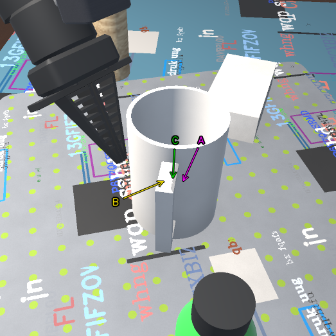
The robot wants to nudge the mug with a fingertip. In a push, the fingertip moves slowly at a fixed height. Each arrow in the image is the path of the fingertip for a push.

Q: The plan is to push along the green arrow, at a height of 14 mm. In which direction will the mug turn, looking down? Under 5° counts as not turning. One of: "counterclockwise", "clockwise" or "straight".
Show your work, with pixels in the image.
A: The push goes from (174, 149) to (172, 177).
In the image, it goes mostly down.
The center of mass is at (174, 175). Projected to the push's height, it's at (173, 199).
The push's line passes through the center of mass.
Pushing down, through the center of mass, slides it with almost no turn.
Answer: straight
